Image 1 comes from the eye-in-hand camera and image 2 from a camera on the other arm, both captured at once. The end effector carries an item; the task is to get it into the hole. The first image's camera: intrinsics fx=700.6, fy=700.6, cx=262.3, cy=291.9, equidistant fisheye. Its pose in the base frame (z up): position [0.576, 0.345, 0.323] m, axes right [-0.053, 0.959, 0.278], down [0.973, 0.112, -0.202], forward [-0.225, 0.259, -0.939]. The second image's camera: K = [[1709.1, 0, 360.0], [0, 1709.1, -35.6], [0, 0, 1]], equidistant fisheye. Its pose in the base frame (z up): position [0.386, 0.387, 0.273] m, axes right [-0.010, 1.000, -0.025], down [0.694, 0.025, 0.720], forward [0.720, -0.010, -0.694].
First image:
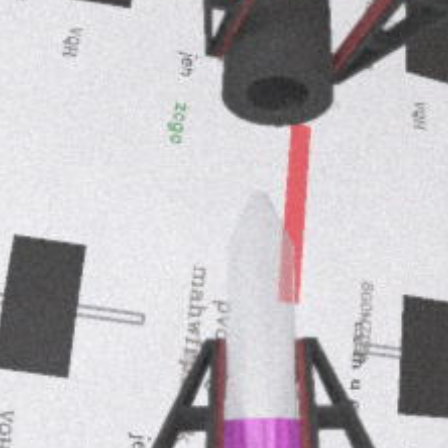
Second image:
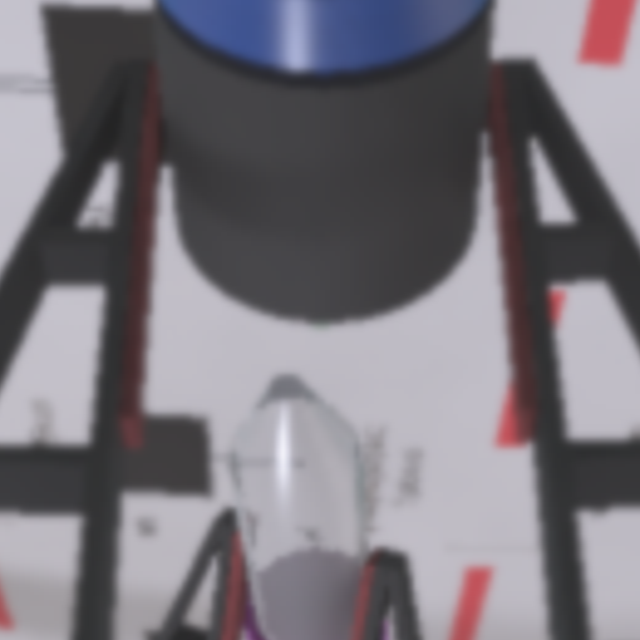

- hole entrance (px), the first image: (277, 96)
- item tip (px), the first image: (259, 193)
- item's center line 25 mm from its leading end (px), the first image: (260, 312)
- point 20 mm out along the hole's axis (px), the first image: (276, 175)
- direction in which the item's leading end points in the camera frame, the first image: [-0.01, -0.96, 0.28]
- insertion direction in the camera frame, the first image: [0.02, -0.95, 0.32]
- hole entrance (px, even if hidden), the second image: (326, 204)
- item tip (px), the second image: (286, 387)
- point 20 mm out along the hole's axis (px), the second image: (327, 351)
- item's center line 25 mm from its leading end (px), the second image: (303, 519)
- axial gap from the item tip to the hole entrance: 0.0252 m
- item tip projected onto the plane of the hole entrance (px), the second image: (279, 207)
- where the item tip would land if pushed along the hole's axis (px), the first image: (261, 92)
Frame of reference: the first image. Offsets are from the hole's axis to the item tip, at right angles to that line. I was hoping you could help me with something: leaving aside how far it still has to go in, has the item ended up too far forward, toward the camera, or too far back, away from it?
forward
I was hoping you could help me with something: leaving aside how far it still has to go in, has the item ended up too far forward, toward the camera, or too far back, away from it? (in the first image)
forward
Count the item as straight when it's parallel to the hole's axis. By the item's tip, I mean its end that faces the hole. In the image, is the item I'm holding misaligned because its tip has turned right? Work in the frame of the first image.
No
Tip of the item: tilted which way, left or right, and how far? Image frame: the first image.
2° to the left
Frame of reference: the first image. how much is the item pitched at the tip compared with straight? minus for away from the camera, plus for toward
+2°
